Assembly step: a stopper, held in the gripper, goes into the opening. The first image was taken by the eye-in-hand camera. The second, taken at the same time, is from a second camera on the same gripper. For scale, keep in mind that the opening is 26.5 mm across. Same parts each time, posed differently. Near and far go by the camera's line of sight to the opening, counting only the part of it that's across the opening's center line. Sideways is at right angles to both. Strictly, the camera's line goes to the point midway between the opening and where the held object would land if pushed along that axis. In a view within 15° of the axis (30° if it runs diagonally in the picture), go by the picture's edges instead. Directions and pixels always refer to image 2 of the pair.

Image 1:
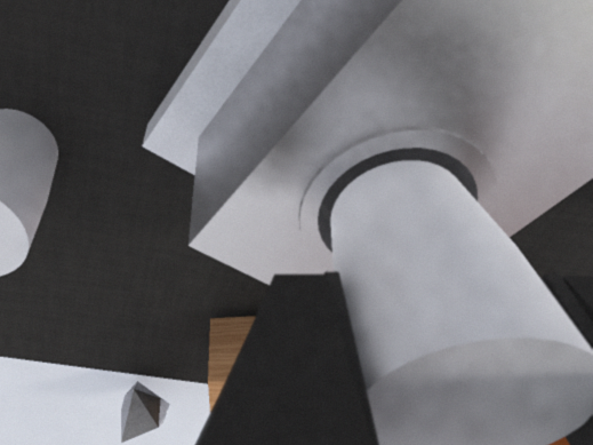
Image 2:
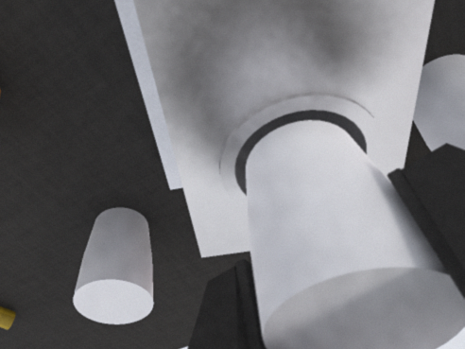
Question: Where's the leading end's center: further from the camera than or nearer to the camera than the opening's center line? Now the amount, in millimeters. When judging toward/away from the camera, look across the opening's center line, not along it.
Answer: 0.0 mm

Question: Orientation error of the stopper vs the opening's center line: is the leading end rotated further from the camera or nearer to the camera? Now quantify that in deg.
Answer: 0 deg
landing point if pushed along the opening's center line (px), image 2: [299, 164]

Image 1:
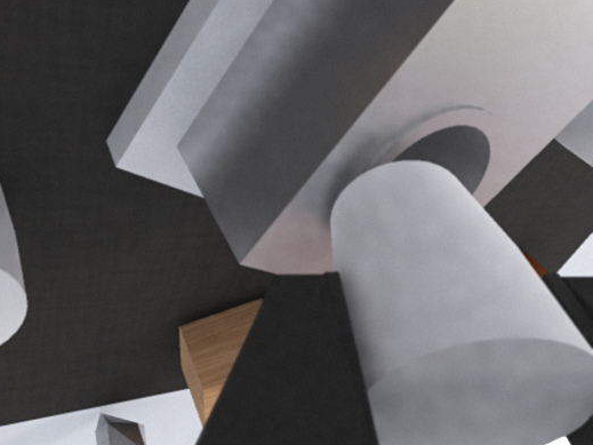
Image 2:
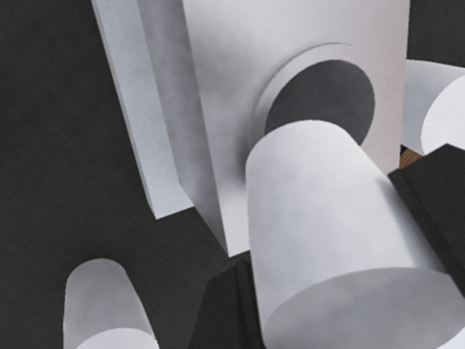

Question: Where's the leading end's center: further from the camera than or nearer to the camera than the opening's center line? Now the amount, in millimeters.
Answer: nearer, 1.8 mm

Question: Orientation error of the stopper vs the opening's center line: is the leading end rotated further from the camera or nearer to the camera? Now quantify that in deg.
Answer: further, 6 deg
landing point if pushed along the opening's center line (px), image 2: [288, 157]

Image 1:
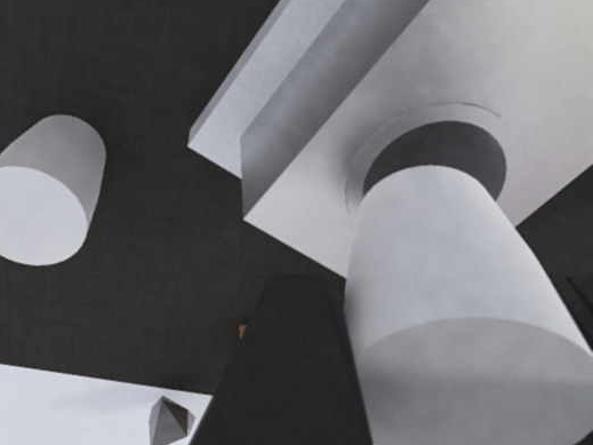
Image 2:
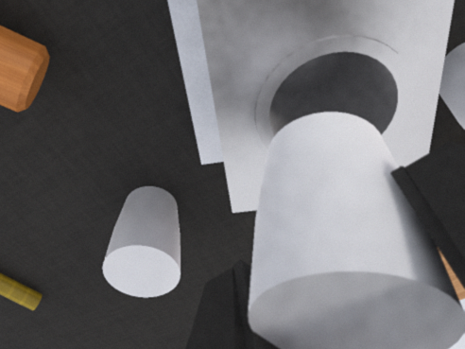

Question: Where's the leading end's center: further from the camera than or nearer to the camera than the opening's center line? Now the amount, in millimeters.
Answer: further, 1.8 mm

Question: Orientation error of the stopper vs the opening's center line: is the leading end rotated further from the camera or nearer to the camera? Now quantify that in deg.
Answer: nearer, 4 deg
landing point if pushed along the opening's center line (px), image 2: [311, 127]

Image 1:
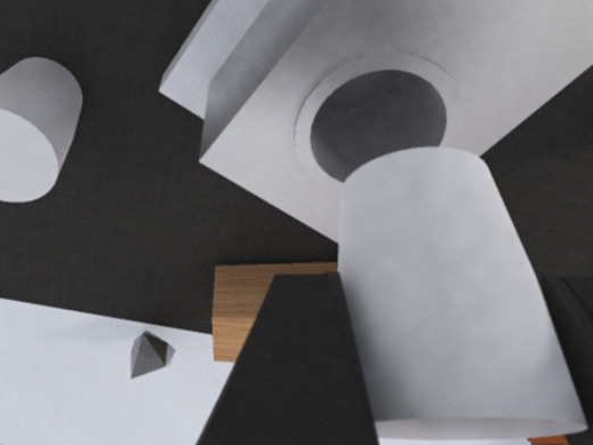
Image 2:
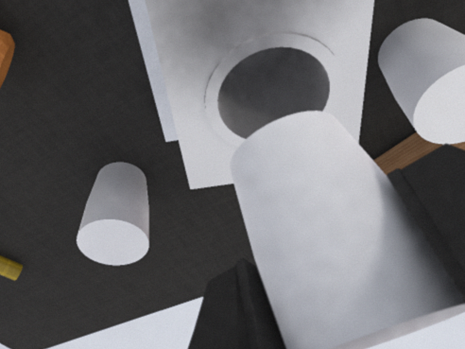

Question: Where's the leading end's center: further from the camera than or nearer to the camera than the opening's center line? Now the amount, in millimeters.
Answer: nearer, 3.4 mm

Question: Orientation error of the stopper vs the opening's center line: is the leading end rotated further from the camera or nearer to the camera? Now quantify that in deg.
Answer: nearer, 20 deg
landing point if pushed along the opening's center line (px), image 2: [264, 89]
